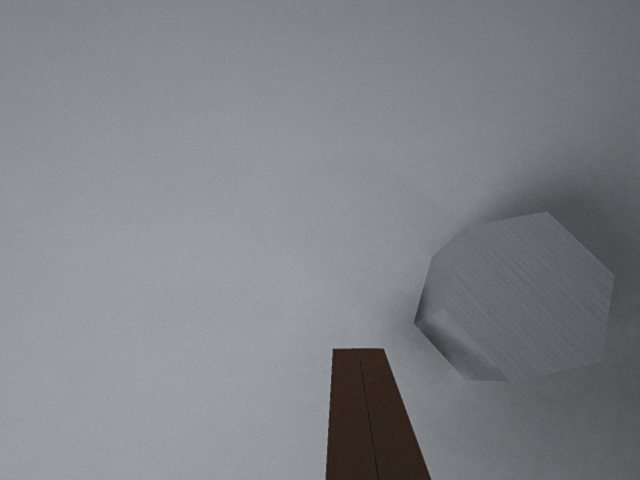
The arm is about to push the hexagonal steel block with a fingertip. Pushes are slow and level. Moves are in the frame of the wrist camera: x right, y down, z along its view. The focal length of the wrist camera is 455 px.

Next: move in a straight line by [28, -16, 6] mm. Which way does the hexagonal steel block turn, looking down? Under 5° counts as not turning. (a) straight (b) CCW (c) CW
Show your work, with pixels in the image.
The push goes from [356, 358] to [449, 299].
In the image, it goes mostly right.
The center of mass is at [503, 301]. Projected to the push's height, it's at [508, 299].
The push's line passes above the center of mass.
Pushing right, above the center of mass, turns it clockwise.
Answer: c
